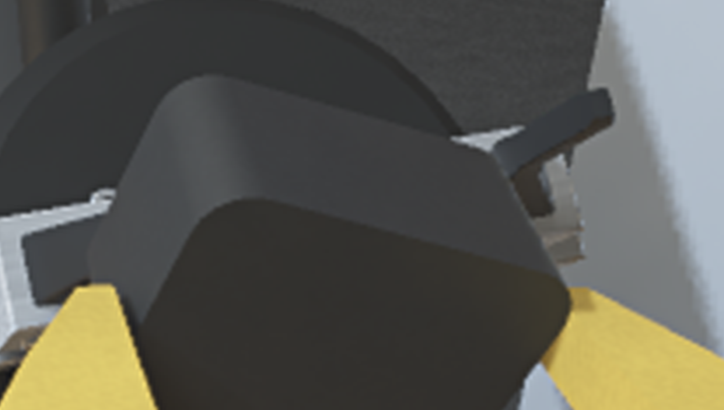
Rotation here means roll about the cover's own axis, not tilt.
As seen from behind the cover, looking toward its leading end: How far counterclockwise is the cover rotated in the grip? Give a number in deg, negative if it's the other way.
-17

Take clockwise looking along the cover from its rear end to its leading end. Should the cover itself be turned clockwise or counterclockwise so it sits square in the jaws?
Counterclockwise

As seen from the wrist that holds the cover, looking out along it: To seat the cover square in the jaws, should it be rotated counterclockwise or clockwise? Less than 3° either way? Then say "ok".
Counterclockwise

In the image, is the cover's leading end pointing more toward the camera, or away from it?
Away

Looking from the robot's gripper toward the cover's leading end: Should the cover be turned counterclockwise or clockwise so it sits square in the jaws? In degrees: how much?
Counterclockwise, 17°
